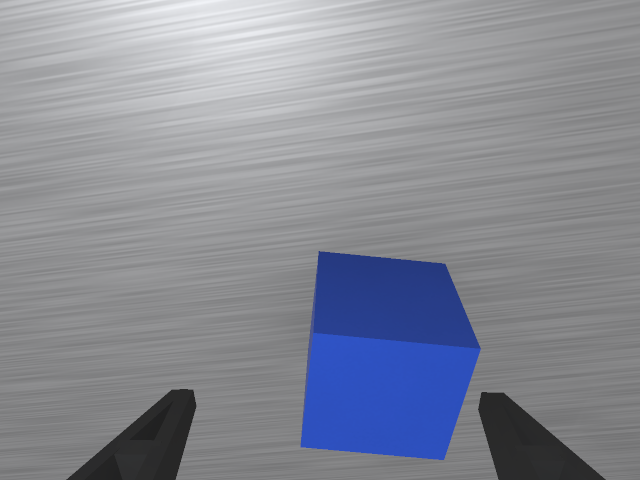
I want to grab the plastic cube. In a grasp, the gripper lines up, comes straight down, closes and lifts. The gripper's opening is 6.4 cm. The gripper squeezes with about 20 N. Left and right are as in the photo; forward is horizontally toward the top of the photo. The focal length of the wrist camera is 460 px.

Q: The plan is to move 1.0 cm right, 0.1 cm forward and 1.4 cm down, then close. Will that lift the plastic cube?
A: Yes

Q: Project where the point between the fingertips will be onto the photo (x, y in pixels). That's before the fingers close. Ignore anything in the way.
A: (375, 353)

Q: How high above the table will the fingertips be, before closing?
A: 1.8 cm

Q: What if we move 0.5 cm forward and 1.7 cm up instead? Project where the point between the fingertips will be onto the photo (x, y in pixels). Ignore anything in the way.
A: (336, 448)

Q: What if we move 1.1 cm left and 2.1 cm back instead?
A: (291, 461)
